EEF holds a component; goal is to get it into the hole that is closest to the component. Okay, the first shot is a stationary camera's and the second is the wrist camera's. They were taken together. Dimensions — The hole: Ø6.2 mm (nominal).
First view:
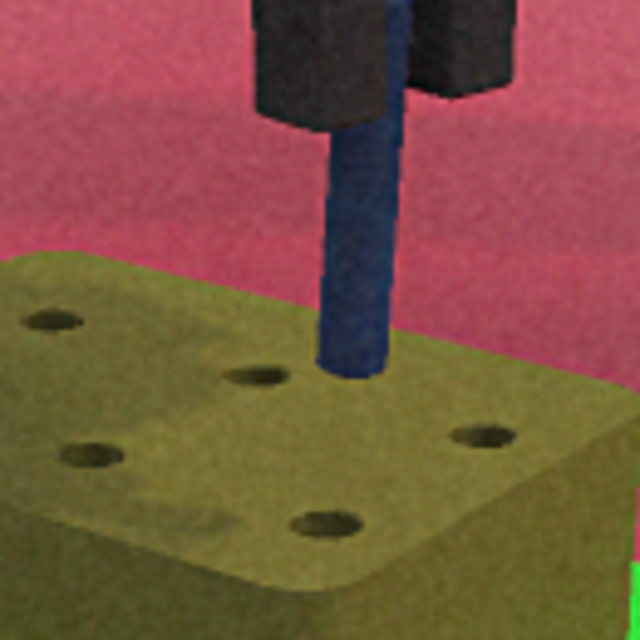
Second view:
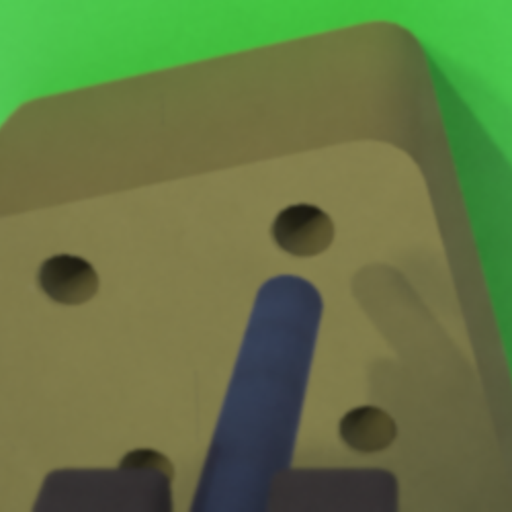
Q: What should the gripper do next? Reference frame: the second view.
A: Swing the component's back end 2.1° right, pivoting on its tip. Move the component 3.7 mm farther from the camera. Then push it straight in.
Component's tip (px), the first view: (351,368)
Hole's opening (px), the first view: (324,522)
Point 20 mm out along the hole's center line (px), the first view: (330,296)
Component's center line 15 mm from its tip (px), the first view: (363,188)
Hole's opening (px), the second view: (303,232)
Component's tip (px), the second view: (289,301)
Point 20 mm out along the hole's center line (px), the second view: (274,380)
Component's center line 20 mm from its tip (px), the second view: (238,502)
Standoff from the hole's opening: 15.0 mm
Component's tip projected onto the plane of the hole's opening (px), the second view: (309,201)
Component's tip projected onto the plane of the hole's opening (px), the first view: (346,538)

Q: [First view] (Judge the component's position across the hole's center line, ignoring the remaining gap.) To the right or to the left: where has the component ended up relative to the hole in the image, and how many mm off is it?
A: To the right, 1.9 mm

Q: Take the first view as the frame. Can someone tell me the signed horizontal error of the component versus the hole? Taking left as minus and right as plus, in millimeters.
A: +1.9 mm
